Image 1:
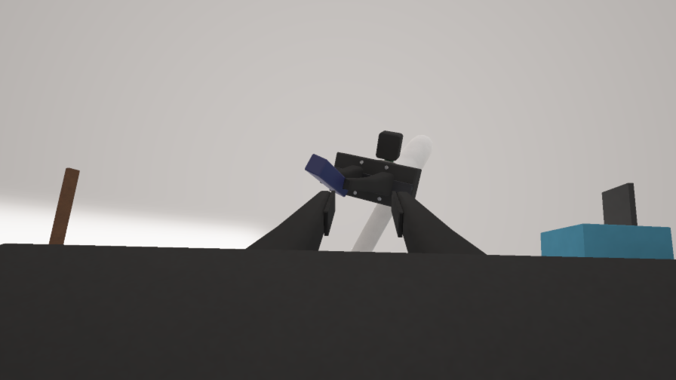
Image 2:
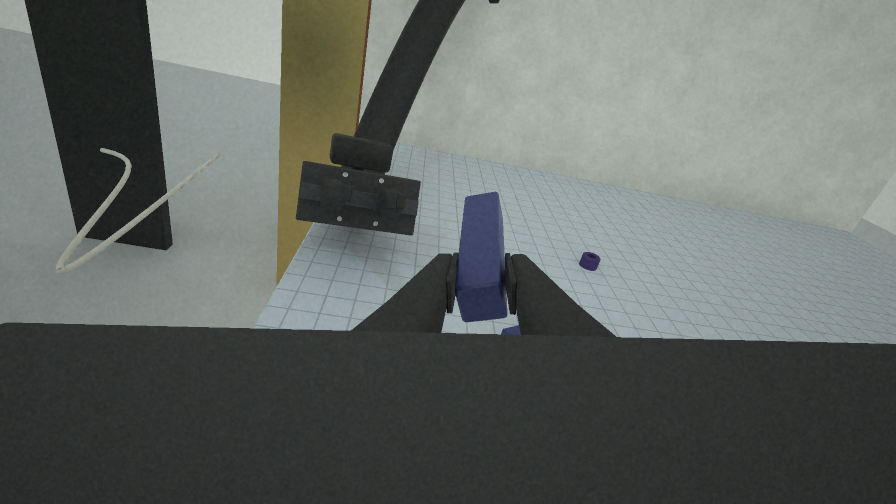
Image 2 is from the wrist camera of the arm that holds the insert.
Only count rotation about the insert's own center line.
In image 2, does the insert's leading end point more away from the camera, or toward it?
away
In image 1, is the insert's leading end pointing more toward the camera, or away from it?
toward
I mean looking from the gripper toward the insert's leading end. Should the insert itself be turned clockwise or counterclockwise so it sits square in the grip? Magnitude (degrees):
clockwise, 11 degrees
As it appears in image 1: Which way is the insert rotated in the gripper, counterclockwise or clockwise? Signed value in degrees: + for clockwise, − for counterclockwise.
11
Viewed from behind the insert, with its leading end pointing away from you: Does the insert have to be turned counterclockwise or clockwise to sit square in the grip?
clockwise
